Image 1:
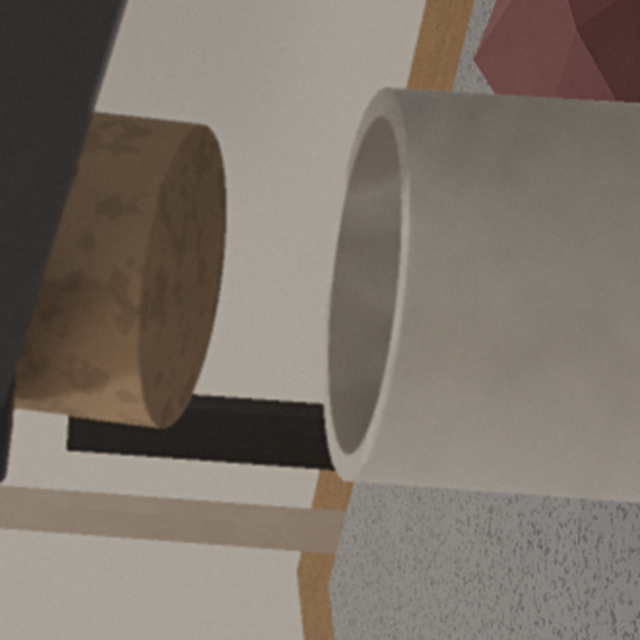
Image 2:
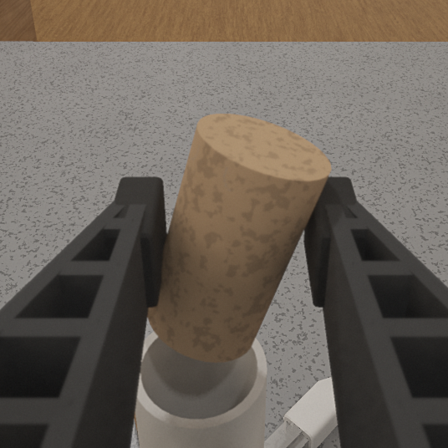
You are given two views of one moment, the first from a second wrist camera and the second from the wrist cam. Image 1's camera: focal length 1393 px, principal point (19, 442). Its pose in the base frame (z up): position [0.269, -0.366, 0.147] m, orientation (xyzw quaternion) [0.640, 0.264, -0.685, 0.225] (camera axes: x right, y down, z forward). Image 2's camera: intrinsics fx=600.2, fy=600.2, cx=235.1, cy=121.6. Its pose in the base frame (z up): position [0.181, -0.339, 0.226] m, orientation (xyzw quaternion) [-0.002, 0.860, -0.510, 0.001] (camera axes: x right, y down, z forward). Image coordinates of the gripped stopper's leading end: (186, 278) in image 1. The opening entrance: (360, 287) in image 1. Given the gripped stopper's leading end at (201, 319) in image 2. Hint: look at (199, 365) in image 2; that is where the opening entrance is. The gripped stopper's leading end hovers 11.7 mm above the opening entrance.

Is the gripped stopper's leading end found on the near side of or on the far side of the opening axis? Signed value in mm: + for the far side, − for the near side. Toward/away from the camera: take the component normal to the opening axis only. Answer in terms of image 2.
1

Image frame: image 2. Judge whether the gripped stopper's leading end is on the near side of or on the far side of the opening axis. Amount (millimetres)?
1 mm to the far side

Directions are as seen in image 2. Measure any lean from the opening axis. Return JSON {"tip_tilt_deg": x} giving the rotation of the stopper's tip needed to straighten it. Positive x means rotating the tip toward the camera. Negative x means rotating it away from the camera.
{"tip_tilt_deg": -7}

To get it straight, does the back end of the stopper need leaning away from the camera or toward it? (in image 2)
Toward the camera

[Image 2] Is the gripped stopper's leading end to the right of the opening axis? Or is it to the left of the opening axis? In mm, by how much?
1 mm right

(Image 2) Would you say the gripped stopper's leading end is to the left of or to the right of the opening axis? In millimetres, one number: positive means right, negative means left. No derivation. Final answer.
1
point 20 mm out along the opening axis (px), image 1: (66, 267)
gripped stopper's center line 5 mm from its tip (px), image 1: (117, 270)
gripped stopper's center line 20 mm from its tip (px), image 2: (233, 230)
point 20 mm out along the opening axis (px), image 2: (196, 289)
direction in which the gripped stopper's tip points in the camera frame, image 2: [-0.30, 0.89, 0.34]
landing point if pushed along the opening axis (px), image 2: (203, 362)
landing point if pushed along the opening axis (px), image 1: (357, 290)

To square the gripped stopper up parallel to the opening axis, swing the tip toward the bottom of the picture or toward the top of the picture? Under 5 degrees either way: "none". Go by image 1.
none

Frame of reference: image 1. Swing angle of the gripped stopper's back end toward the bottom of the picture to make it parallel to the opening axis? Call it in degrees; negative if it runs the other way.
3
